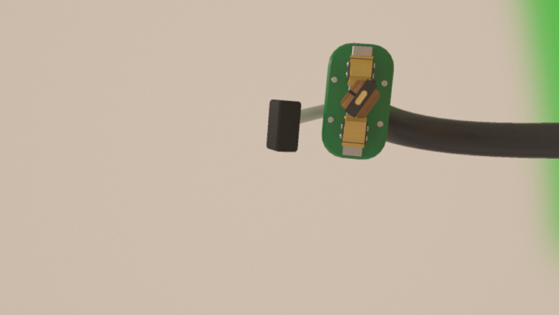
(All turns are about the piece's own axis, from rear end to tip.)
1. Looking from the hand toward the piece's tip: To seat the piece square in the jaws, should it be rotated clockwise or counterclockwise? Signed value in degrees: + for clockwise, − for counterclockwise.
30
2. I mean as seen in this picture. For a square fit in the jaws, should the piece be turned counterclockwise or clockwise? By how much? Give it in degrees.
30° counterclockwise
